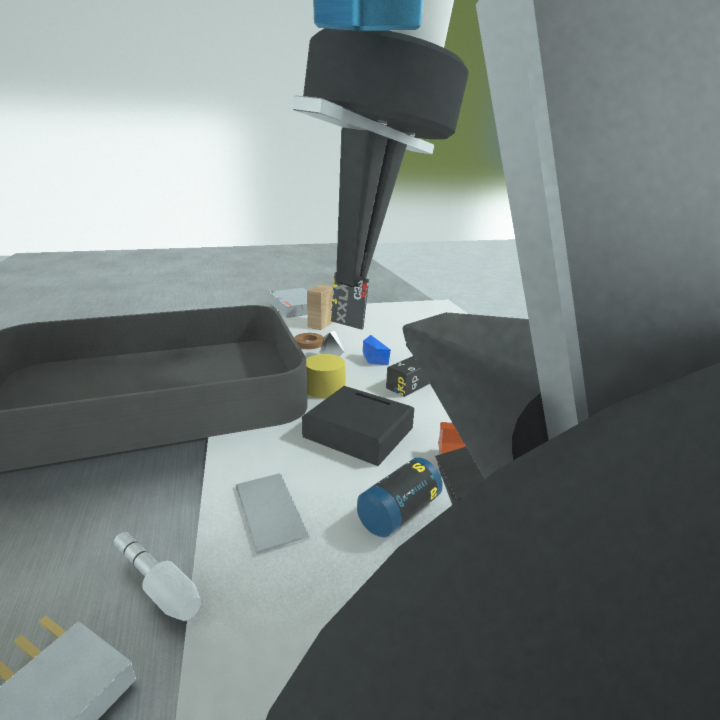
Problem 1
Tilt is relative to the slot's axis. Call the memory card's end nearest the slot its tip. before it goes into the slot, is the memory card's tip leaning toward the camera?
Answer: yes
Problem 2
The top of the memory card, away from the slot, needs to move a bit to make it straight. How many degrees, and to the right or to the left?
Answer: 5° to the left
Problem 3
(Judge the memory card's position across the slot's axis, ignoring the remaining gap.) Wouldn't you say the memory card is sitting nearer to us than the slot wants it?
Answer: No
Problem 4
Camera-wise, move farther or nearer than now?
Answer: Nearer
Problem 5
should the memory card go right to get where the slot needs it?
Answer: yes
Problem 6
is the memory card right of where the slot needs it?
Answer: no
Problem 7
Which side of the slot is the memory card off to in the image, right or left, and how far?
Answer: Left, 17.7 mm
